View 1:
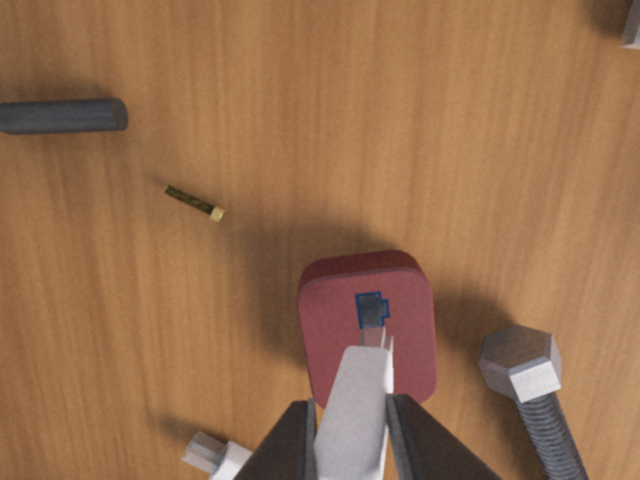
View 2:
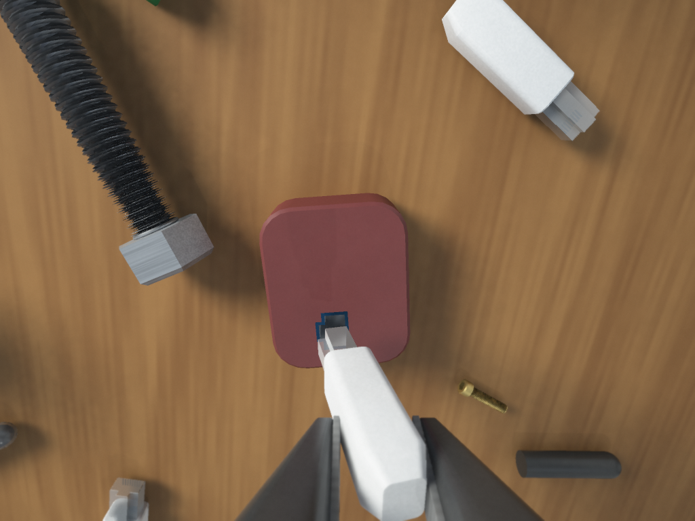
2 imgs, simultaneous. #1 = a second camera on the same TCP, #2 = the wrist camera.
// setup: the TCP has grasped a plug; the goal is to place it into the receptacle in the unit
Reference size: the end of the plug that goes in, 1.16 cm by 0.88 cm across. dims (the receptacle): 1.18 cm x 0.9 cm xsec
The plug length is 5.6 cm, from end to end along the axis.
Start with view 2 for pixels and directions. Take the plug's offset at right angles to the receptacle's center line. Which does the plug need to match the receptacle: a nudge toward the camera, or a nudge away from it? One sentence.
It needs a nudge away from the camera.

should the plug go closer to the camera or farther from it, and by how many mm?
farther from the camera, 3.2 mm

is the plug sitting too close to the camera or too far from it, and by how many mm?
too close to the camera, 3.2 mm

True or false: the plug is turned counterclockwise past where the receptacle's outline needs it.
False

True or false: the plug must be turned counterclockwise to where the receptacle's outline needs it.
True

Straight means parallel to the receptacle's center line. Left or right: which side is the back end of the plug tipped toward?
Right

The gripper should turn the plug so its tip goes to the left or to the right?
So the tip goes to the right.

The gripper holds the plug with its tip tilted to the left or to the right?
The tip is tilted to the left.
